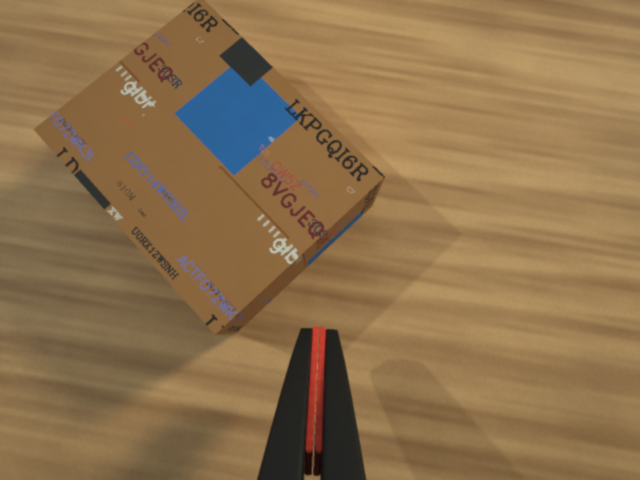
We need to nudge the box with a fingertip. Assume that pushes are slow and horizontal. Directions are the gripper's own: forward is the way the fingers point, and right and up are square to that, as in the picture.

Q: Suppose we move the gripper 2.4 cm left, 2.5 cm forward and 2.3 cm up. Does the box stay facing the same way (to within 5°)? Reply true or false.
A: true

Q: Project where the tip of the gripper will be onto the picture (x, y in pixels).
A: (234, 202)

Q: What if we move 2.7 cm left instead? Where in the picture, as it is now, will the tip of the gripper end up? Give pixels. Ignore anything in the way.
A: (208, 333)

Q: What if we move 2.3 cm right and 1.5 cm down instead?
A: (402, 380)
